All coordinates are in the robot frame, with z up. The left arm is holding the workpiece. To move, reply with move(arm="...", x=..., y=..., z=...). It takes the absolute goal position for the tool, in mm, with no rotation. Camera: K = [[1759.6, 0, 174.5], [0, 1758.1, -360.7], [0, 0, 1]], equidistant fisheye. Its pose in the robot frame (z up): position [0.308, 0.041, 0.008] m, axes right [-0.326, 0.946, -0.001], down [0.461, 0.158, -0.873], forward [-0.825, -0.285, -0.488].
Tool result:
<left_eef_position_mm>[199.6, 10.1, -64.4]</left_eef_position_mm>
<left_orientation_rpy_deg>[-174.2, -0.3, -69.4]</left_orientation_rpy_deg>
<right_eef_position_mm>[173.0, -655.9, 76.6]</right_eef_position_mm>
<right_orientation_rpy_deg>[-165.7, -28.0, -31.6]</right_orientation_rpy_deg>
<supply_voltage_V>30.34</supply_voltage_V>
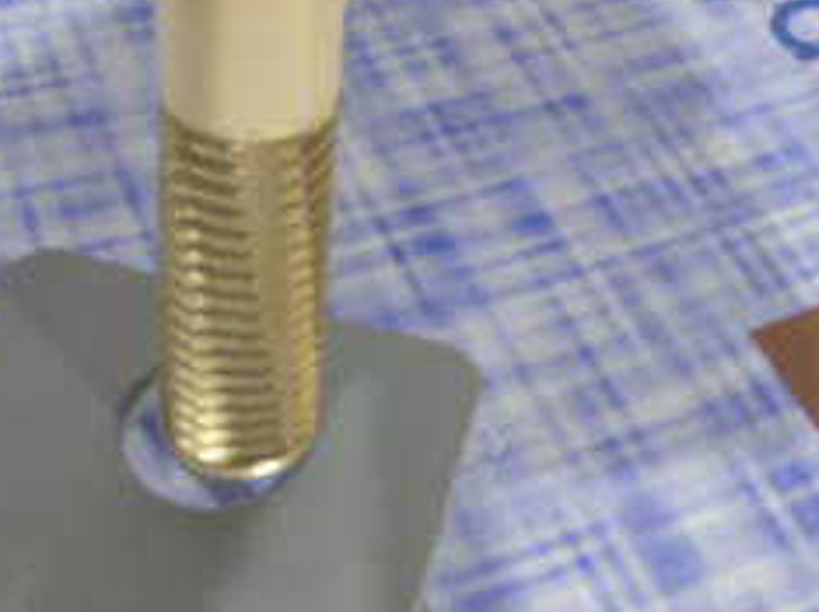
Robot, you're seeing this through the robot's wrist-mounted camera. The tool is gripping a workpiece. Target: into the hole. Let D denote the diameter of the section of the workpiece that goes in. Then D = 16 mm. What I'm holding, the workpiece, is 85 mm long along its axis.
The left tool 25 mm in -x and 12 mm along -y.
move(arm="left", x=174.6, y=-1.9, z=-64.4)
